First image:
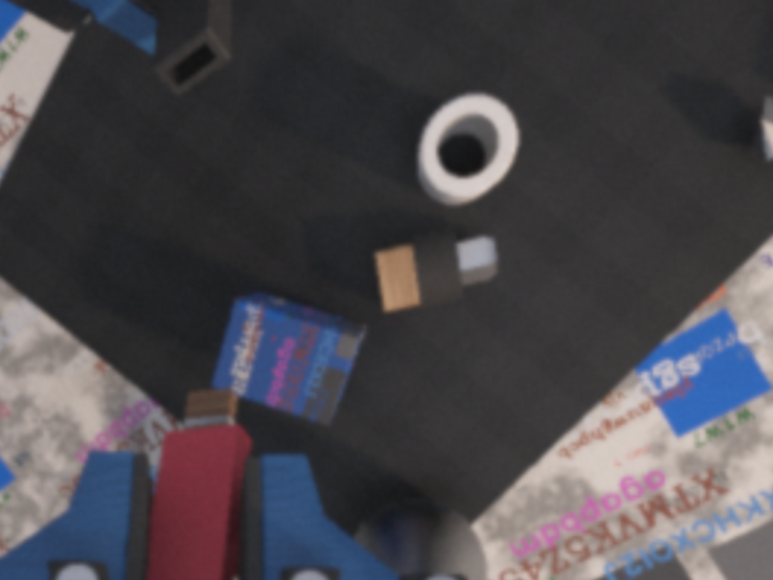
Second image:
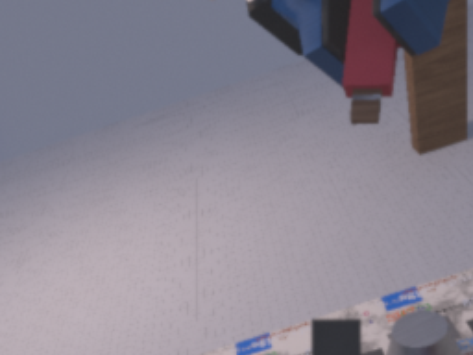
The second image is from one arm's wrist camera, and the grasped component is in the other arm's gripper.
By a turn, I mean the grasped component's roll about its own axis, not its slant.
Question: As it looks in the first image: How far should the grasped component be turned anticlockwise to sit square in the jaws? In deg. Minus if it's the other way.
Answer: -25

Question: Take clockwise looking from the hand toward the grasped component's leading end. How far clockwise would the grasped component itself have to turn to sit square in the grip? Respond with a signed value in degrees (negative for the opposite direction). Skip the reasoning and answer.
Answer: 25
